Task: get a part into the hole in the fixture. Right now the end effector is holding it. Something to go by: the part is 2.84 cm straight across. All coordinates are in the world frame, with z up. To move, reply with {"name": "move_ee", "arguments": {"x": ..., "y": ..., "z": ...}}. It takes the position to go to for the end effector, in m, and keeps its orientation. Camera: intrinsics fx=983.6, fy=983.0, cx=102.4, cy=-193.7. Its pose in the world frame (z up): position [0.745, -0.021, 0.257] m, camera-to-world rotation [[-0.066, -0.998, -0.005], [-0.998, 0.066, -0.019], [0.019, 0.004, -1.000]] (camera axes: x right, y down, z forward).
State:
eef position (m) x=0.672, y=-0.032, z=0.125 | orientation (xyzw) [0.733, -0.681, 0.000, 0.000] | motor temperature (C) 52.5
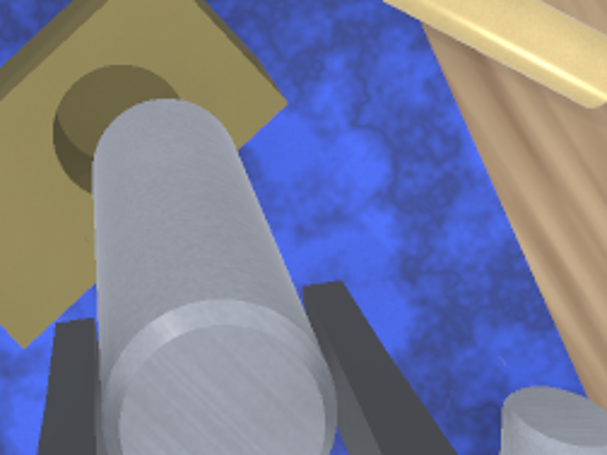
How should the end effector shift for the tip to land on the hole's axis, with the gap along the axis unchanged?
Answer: {"name": "move_ee", "arguments": {"x": 0.670, "y": -0.024, "z": 0.125}}
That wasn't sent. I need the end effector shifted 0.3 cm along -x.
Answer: {"name": "move_ee", "arguments": {"x": 0.669, "y": -0.032, "z": 0.125}}
